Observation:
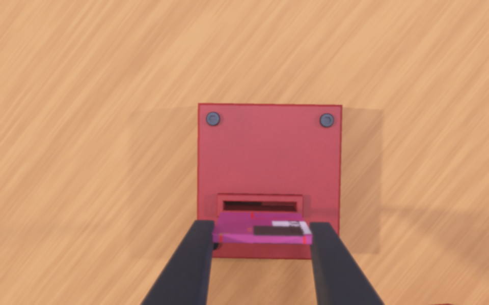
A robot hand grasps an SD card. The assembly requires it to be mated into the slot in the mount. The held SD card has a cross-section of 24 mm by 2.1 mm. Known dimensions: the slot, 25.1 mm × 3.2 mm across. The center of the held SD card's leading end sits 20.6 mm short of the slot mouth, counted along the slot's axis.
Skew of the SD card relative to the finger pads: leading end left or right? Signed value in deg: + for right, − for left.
0
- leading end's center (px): [260, 216]
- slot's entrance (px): [259, 206]
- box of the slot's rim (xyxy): [223, 201, 296, 211]
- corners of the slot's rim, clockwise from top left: [223, 201], [296, 202], [296, 211], [223, 210]
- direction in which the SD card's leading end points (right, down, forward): [0.02, -0.05, 1.00]
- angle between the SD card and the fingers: 21°
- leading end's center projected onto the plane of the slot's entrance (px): [259, 205]
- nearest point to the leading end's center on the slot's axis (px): [260, 217]
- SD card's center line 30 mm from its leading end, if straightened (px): [261, 238]
